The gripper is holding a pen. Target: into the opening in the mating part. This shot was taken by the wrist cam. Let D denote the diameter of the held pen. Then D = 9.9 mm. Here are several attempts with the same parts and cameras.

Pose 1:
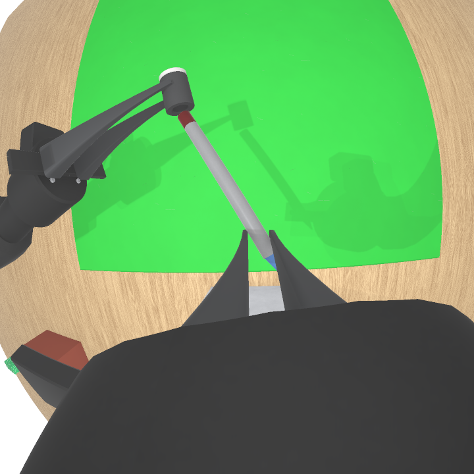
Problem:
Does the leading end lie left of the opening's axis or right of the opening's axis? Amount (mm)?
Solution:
Right, 1 mm

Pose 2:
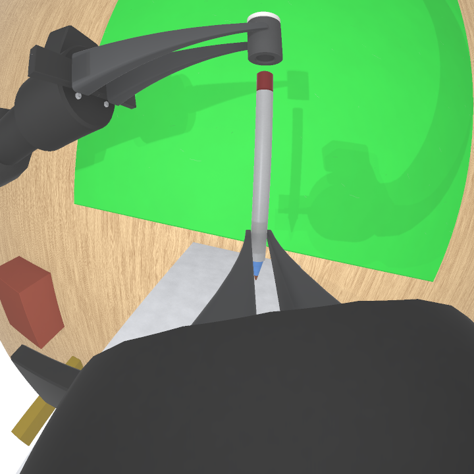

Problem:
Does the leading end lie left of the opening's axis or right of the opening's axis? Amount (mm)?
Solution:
0 mm
